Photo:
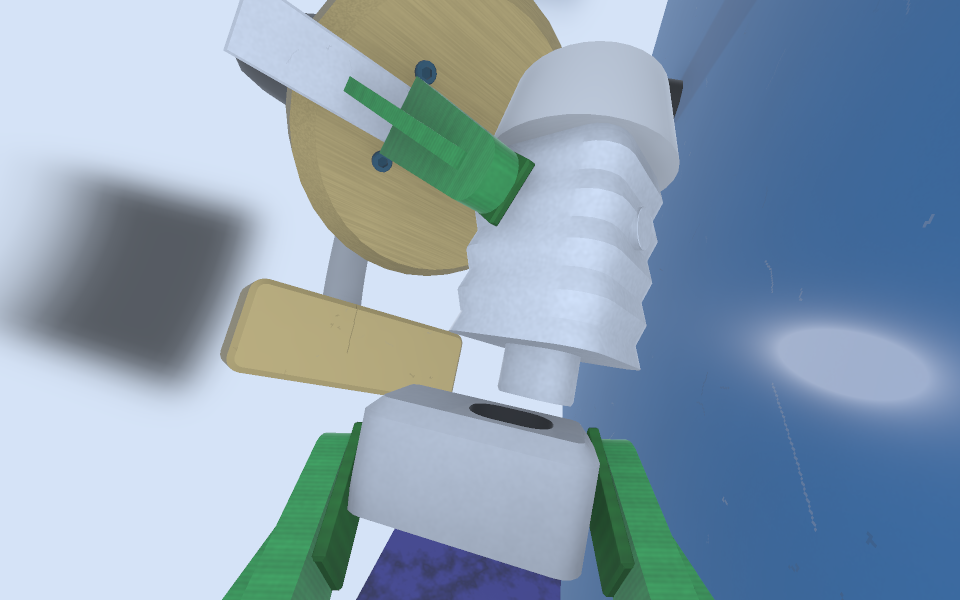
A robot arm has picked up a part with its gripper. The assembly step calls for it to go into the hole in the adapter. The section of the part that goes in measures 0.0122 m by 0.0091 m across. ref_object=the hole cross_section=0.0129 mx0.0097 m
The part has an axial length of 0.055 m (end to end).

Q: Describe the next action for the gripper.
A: Swing the part's back end 7 degrees towards the camera, pivoting on its tip. Twist it 30 degrees counterclockwise, as seen from its back end. Move the part 3 mm left and 4 mm towards the camera. Then push it straight in.
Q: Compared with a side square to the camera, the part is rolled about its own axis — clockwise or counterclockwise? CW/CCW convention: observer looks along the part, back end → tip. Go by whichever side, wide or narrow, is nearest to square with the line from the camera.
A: clockwise
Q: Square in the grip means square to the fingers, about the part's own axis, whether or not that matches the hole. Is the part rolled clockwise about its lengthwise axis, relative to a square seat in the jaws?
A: no
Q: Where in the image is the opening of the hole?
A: (510, 415)
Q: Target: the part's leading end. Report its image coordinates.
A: (533, 397)
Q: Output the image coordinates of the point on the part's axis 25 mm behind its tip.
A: (560, 251)
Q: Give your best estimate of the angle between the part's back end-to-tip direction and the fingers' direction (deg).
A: 56
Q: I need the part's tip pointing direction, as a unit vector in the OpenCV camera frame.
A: [-0.20, 0.96, -0.17]
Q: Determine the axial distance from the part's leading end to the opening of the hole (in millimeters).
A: 3
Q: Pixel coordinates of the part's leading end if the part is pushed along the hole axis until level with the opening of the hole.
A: (531, 414)
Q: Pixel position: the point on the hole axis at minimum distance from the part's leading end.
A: (514, 397)
